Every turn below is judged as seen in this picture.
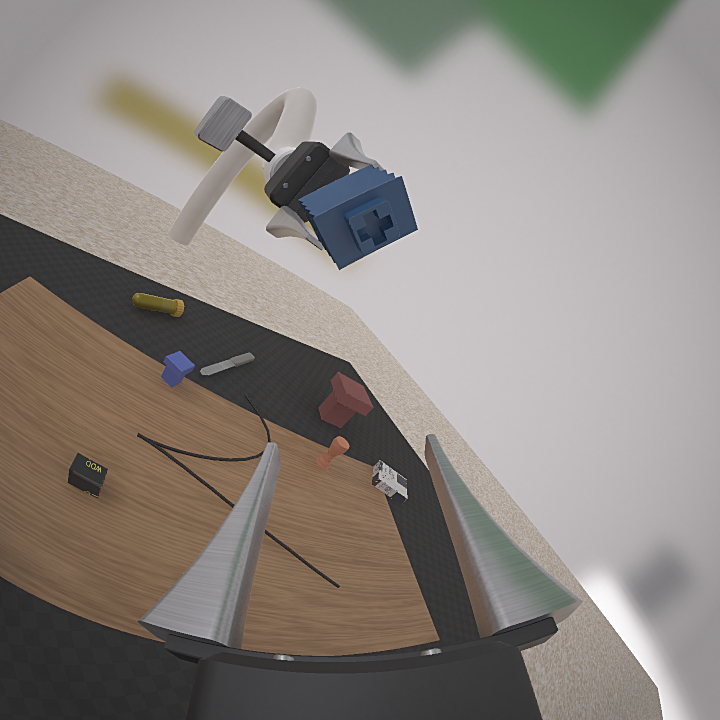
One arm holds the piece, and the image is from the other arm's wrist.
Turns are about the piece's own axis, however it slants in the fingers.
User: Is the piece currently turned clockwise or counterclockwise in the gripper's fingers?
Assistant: Clockwise
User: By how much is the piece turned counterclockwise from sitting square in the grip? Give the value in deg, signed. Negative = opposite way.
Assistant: -23
